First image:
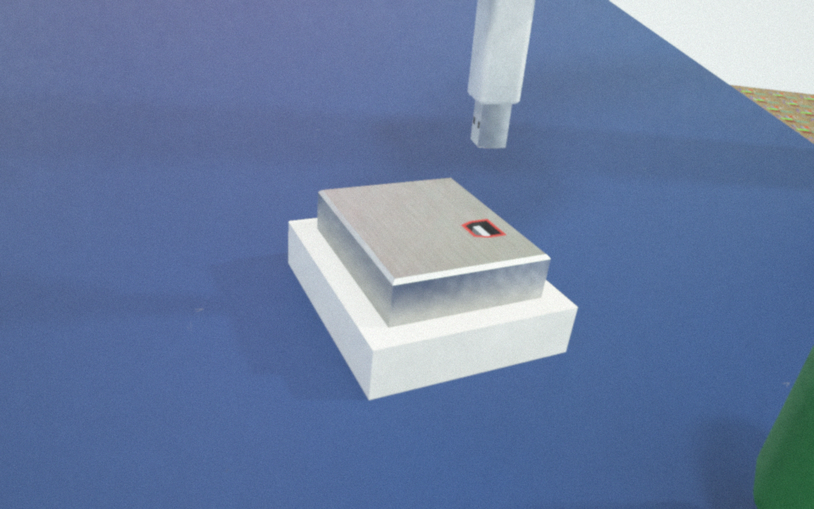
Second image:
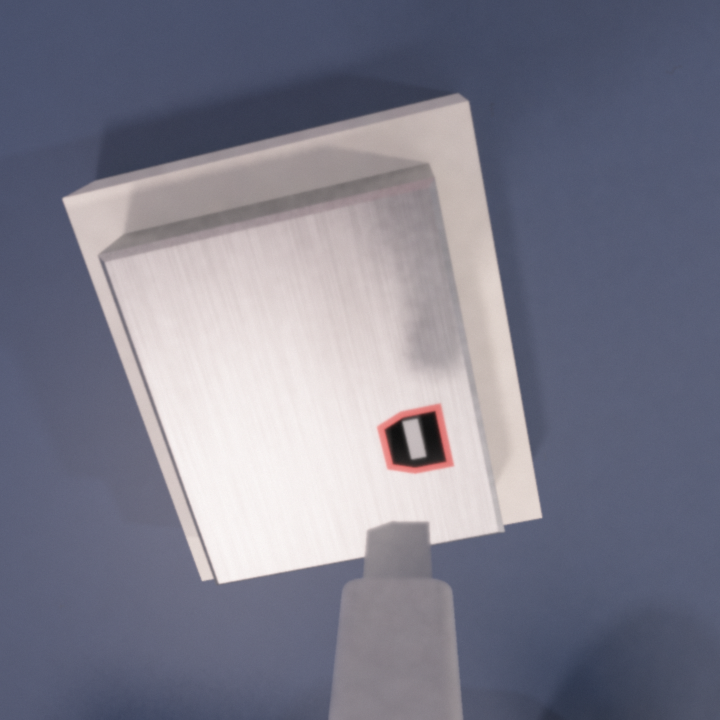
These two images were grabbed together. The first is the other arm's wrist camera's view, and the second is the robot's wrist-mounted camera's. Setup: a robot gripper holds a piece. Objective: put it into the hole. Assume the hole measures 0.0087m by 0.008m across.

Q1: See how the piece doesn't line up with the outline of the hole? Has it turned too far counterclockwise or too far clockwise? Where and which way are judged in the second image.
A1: clockwise
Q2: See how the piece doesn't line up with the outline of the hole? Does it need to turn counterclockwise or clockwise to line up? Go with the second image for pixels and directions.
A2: counterclockwise
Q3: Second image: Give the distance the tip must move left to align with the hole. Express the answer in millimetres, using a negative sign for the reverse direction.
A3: -3.2
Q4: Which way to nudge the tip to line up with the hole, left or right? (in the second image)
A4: right
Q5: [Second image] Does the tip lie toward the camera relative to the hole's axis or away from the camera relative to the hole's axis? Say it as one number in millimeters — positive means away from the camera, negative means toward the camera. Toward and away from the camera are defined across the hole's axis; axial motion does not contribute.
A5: +0.6
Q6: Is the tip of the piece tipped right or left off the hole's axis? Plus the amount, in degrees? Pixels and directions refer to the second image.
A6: 2° right
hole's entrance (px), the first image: (482, 228)
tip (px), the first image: (486, 143)
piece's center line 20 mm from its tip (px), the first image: (497, 66)
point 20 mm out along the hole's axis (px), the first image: (493, 162)
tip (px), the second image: (398, 548)
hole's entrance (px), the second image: (414, 441)
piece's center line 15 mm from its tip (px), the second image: (397, 636)
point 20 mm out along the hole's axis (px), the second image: (421, 515)
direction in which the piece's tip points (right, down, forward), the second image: [0.05, -0.38, 0.92]
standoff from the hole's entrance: 25.8 mm
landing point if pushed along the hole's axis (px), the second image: (393, 446)
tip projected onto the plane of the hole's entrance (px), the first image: (472, 230)
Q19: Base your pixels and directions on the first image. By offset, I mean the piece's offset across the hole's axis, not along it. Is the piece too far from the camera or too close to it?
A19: Too close to the camera, by 1.9 mm.
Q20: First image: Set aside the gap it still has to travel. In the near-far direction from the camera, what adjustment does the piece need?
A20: Move it farther from the camera.
